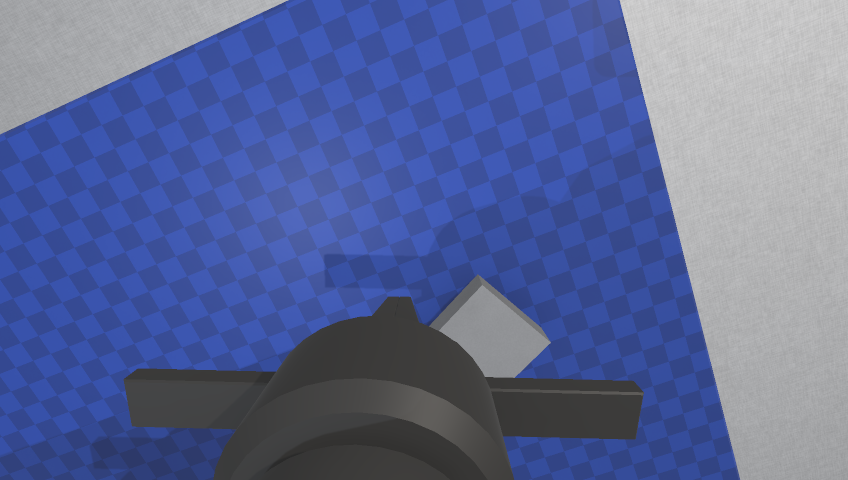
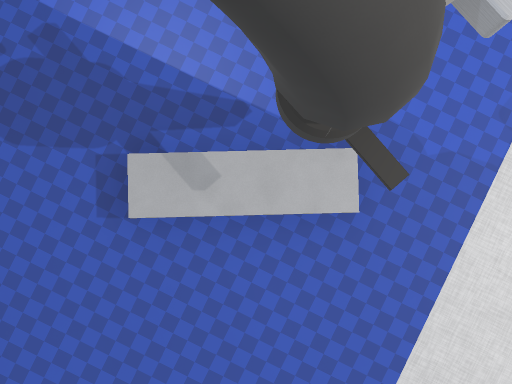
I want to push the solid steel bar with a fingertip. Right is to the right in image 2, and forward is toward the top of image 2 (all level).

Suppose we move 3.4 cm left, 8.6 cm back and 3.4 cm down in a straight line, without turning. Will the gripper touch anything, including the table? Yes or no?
Yes
